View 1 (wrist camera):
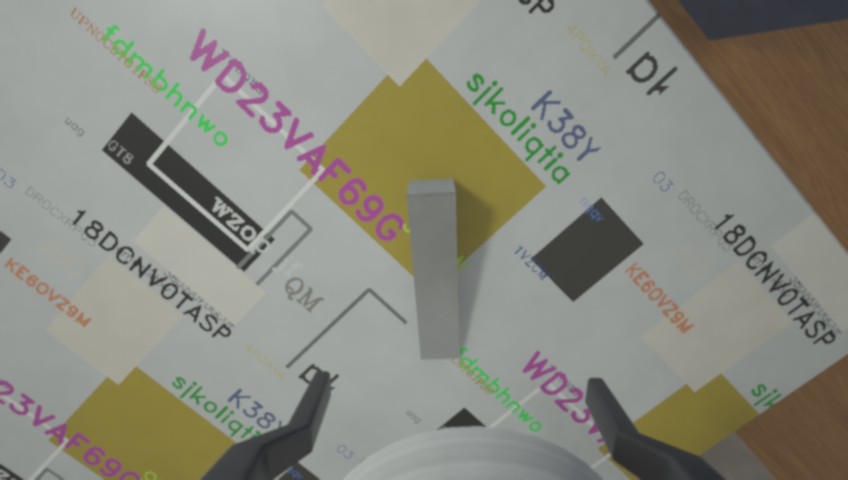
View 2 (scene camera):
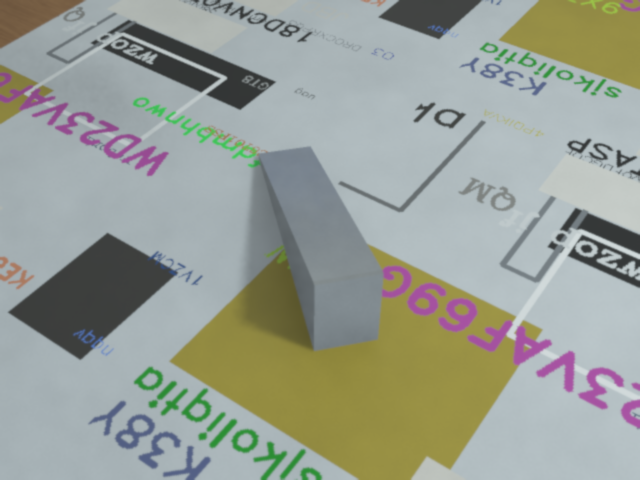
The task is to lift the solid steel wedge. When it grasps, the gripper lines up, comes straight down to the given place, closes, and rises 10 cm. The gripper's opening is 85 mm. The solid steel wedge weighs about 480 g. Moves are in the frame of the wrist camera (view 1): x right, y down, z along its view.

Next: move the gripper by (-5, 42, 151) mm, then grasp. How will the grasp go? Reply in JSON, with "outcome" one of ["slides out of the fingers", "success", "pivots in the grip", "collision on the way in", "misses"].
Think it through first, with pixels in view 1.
Open fingertips: (366, 381) and (499, 384)
Their height above the table: 14 mm
Way in: clear.
Between the pads: nothing. They close 42 mm to the side of it.
Answer: {"outcome": "misses"}

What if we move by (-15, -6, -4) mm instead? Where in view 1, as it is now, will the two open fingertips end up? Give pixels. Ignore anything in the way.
(282, 368) and (543, 375)

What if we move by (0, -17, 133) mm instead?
(372, 291) and (513, 294)
